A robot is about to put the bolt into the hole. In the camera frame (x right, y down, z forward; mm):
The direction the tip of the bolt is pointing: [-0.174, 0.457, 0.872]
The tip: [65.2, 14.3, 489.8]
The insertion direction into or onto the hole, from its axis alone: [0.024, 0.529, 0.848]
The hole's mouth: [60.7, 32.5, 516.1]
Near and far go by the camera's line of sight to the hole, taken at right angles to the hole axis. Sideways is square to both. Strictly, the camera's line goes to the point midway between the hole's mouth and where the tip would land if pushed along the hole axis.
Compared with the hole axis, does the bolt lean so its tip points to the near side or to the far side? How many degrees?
Far side, 2°
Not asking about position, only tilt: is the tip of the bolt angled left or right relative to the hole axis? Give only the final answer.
Left
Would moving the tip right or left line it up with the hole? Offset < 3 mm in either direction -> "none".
Left
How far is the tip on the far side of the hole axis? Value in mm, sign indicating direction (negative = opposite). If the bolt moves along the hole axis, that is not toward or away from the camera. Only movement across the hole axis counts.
2.6
